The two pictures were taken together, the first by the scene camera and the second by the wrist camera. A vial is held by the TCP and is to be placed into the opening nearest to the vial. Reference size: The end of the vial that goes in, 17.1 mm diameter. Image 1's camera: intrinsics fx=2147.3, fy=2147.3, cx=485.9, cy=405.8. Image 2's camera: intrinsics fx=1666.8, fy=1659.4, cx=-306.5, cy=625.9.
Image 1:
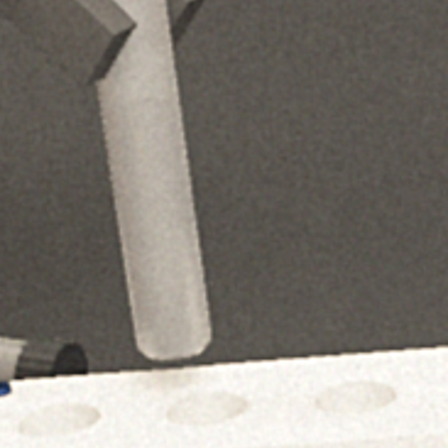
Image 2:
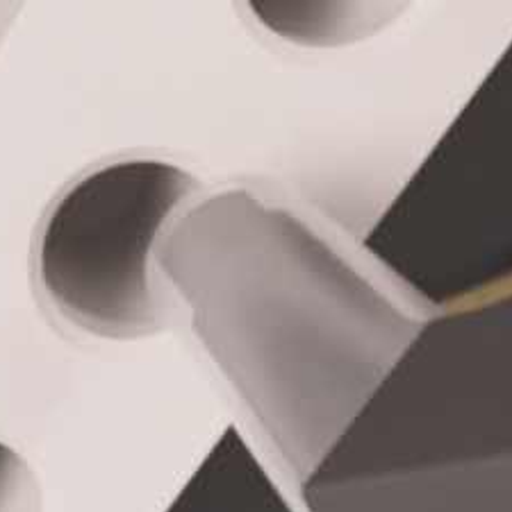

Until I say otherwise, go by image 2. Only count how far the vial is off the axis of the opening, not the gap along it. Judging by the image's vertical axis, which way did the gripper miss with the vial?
Up
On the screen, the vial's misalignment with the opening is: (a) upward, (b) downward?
(a) upward
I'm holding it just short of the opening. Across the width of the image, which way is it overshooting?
To the right.
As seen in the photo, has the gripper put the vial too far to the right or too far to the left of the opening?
It has put it too far to the right.
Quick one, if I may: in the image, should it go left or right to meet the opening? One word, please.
left
